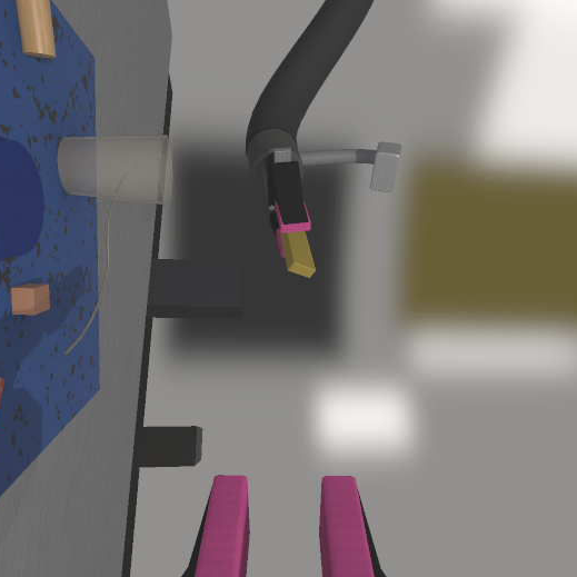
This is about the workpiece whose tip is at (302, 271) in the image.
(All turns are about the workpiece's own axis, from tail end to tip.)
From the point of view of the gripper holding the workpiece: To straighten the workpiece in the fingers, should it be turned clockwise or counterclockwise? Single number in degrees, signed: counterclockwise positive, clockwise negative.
-31
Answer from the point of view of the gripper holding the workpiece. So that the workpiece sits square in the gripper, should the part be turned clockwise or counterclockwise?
Clockwise
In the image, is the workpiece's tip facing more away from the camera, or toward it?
Toward
